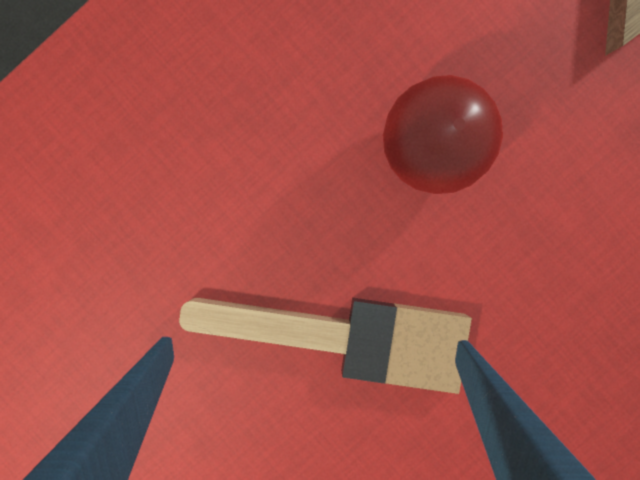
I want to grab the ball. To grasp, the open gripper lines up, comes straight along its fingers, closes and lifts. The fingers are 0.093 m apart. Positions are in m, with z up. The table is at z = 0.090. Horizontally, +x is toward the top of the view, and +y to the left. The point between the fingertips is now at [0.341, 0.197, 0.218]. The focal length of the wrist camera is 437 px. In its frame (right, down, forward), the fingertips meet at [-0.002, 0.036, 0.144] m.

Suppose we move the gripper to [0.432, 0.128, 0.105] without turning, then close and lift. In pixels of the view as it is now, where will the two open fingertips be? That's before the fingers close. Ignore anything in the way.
[354, 133] and [515, 136]

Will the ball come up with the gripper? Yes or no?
Yes

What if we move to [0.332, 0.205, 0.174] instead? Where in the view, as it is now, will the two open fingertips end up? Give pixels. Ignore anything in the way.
[189, 338] and [406, 341]

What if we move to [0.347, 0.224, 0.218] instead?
[92, 328] and [376, 331]

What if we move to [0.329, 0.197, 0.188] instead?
[198, 356] and [432, 359]

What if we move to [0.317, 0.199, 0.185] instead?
[196, 383] and [425, 385]

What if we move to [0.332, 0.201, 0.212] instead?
[167, 368] and [439, 371]

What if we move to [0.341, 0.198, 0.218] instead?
[172, 347] and [455, 351]

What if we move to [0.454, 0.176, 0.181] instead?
[251, 41] and [484, 45]

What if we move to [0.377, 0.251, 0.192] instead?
[53, 234] and [296, 238]
